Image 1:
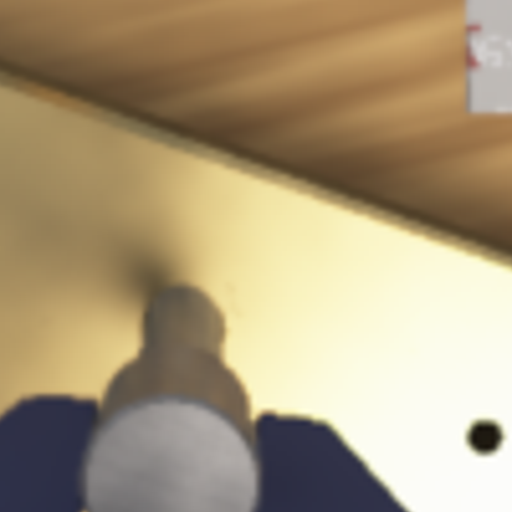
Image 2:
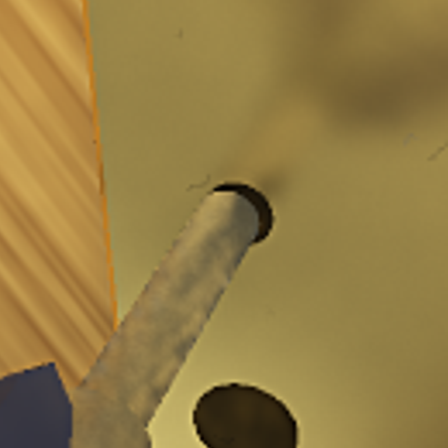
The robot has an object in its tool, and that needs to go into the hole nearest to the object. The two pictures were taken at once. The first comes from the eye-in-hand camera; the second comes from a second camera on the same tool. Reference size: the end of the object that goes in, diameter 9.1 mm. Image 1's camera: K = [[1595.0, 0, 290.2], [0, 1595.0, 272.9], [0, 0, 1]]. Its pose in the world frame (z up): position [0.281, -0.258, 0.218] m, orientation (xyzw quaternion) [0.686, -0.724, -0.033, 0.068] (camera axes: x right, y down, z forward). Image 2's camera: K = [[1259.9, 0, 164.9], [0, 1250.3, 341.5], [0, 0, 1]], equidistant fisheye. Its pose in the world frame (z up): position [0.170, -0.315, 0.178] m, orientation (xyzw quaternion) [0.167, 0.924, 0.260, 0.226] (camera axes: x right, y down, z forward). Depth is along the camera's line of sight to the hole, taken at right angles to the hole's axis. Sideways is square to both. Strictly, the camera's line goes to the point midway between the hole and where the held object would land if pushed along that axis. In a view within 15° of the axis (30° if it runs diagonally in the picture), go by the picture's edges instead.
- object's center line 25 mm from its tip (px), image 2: [170, 313]
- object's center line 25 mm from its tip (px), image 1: [180, 364]
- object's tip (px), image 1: [184, 322]
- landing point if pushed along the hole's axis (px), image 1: [184, 321]
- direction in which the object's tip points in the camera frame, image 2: [0.33, -0.56, 0.76]
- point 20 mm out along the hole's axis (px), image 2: [193, 287]
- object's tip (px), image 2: [228, 219]
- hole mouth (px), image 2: [238, 214]
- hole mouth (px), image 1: [183, 331]
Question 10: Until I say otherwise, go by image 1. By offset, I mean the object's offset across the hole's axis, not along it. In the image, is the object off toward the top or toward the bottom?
Top
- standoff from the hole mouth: 1.0 mm
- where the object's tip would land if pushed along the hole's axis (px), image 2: [230, 215]
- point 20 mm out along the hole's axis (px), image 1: [181, 364]
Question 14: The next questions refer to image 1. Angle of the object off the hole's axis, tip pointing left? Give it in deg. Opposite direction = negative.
0.0
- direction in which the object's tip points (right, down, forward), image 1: [-0.05, -0.14, 0.99]
